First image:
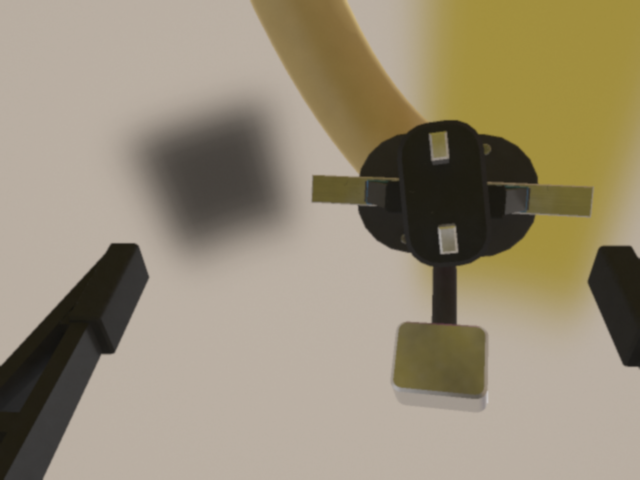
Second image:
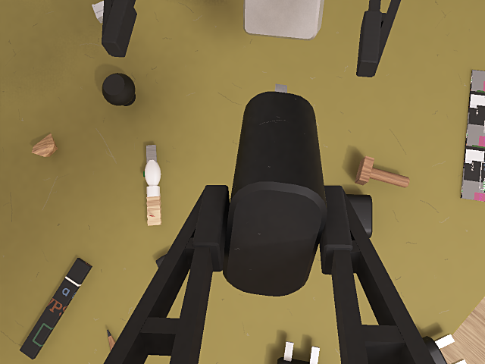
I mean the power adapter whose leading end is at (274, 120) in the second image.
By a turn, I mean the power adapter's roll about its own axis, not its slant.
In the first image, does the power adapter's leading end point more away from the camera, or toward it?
Toward
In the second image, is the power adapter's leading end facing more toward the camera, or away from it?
Away
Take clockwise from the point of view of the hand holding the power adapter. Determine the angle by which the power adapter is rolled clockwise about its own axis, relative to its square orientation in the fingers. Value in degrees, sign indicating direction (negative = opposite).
9
